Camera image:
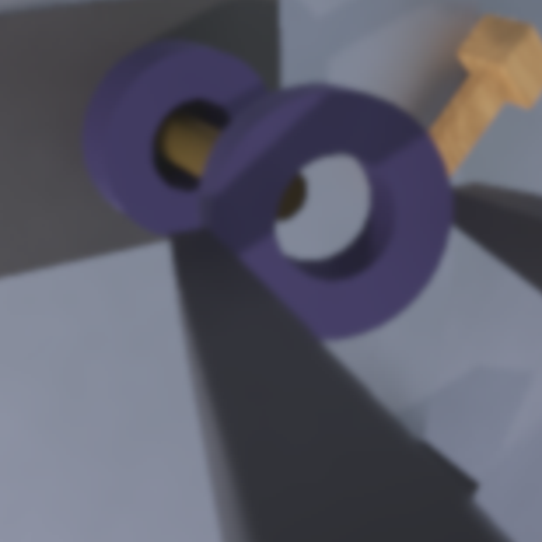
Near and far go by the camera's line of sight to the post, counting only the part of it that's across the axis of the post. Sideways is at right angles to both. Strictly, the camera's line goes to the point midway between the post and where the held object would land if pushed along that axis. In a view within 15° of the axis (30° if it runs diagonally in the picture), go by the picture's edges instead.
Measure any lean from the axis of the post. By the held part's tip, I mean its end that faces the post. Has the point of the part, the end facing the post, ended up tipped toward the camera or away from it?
Away from it

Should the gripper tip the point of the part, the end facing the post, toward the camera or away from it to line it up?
Toward the camera

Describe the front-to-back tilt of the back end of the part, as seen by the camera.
Leaning toward the camera

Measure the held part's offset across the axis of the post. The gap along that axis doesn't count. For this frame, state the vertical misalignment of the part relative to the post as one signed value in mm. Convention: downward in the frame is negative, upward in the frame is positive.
+1 mm
